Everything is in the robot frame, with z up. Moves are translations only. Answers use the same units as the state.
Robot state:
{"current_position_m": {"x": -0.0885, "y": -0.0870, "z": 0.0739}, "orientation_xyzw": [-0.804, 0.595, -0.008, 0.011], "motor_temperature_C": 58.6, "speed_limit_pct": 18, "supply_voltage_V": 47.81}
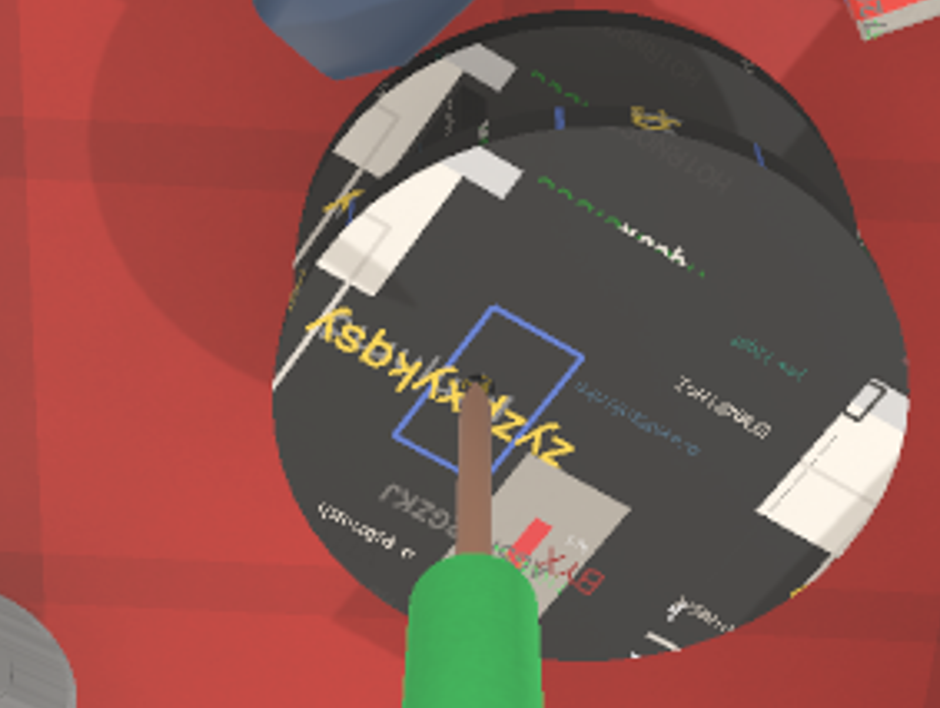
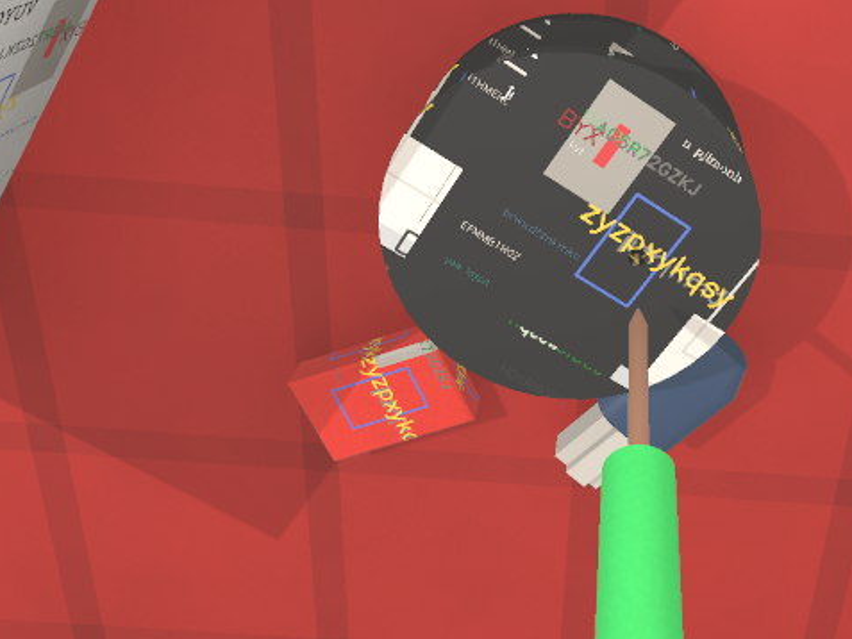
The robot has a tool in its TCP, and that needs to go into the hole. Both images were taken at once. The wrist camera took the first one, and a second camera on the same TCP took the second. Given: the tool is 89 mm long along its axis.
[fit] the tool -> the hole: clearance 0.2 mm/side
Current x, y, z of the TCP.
{"x": -0.0885, "y": -0.0870, "z": 0.0739}
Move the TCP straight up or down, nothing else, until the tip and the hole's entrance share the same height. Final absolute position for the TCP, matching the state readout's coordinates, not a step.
{"x": -0.0885, "y": -0.0870, "z": 0.0667}
